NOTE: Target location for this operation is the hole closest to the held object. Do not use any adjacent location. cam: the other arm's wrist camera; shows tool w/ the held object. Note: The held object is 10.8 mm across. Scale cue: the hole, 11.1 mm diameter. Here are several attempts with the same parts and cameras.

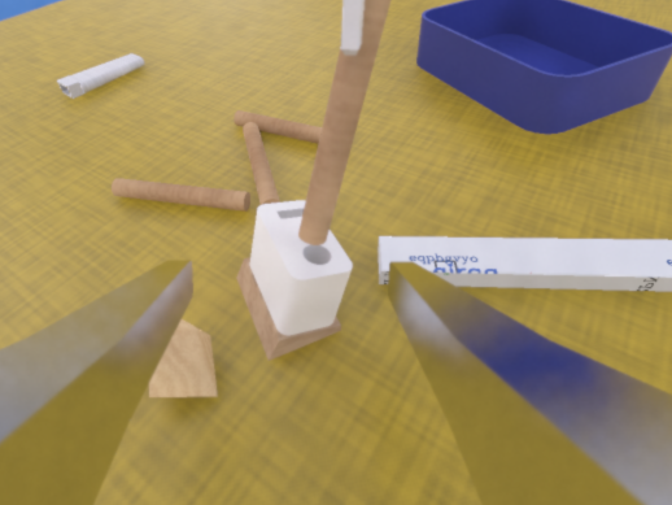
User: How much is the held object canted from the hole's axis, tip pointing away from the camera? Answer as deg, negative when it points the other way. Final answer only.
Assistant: -6
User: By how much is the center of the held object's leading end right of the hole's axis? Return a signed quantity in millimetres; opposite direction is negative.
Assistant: -3.4

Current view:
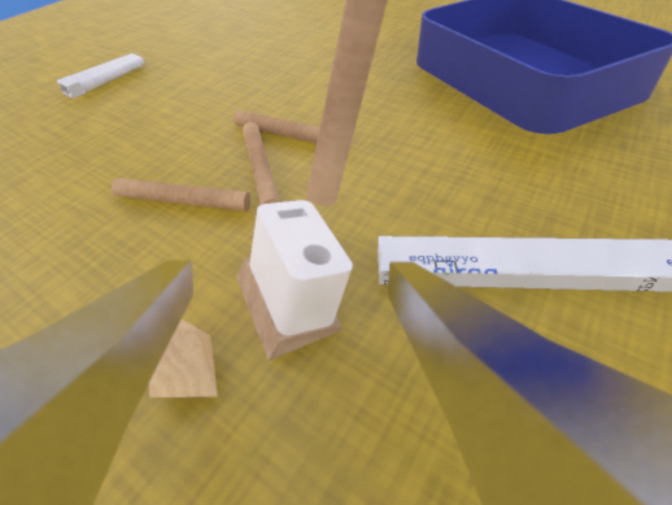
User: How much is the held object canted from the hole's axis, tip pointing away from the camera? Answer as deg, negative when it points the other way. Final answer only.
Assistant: -3
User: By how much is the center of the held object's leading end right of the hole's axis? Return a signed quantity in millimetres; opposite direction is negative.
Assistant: -3.6
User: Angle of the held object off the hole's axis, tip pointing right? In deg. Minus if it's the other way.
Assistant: 1

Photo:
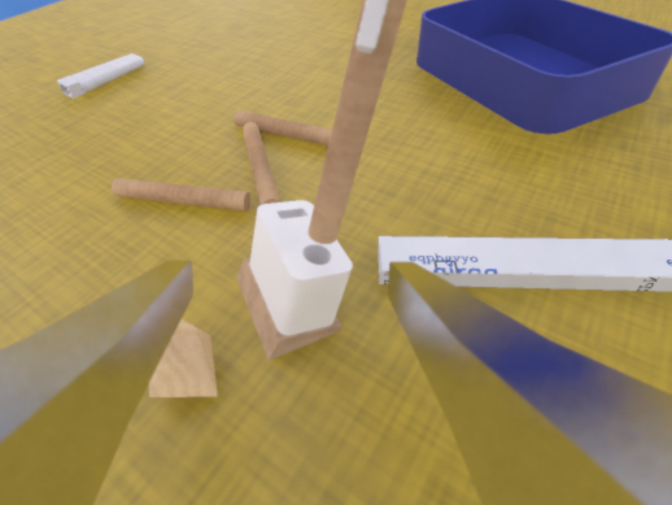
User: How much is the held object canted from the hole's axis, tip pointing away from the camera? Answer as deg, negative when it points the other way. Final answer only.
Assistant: 0
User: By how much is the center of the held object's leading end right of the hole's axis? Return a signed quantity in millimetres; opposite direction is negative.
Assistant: 0.0
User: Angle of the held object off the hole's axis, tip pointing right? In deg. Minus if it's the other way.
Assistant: 0
